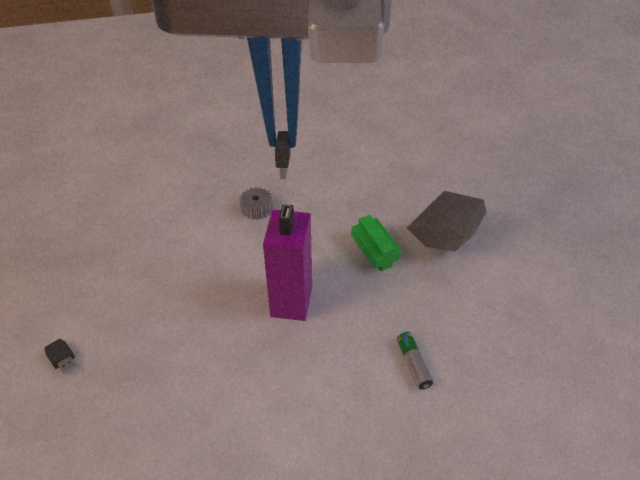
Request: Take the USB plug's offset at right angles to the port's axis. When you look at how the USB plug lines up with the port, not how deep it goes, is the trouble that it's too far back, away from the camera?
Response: No

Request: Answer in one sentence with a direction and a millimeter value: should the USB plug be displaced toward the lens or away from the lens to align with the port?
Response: It should be displaced 4.5 mm away from the lens.

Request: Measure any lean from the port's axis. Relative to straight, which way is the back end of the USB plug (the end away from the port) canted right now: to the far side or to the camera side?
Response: Far side

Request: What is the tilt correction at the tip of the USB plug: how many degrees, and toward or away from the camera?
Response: 7° away from the camera

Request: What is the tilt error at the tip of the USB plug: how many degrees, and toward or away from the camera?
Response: 7° toward the camera
